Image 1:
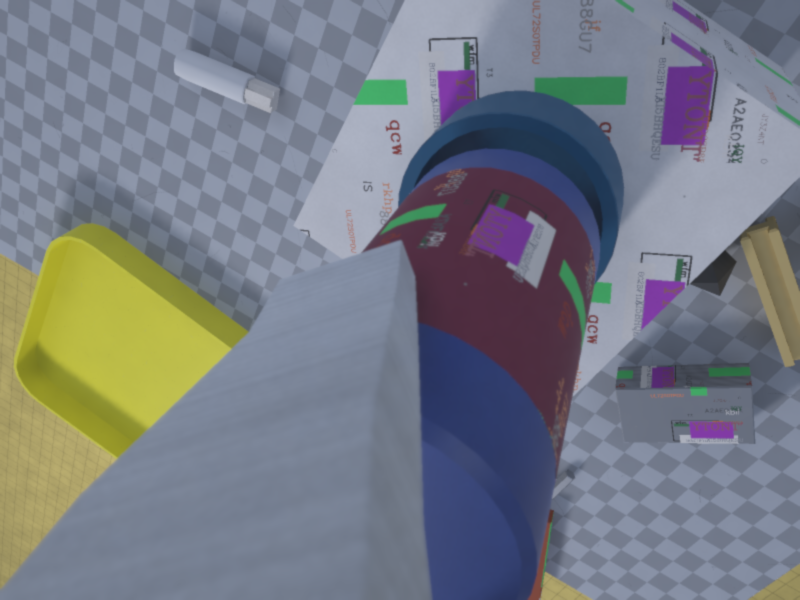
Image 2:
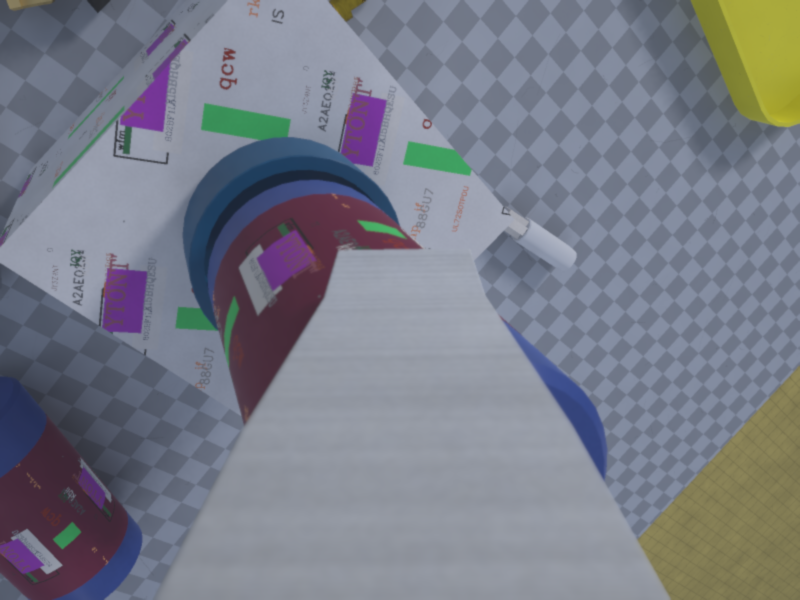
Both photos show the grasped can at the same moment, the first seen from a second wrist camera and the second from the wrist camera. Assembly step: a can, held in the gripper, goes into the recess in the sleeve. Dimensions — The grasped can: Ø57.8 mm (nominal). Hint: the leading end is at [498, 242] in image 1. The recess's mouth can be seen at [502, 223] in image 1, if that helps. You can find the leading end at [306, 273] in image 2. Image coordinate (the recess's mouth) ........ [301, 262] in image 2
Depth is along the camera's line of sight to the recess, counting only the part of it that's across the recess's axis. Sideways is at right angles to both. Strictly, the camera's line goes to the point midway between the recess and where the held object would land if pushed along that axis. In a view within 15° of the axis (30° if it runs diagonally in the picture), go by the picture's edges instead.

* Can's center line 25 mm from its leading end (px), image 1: [478, 283]
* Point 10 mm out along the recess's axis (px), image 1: [495, 237]
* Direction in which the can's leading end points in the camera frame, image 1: [0.32, -0.50, 0.80]
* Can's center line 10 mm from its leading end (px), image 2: [314, 286]
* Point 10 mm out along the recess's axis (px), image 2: [309, 274]
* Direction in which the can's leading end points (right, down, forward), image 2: [-0.34, -0.40, 0.85]
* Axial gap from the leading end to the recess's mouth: 1.2 cm
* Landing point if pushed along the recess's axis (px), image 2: [298, 259]
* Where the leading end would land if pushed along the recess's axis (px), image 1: [506, 226]
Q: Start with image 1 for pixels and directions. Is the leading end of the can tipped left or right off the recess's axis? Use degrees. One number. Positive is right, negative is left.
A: -1
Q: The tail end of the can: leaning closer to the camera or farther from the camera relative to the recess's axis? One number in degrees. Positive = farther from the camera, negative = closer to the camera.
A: +1
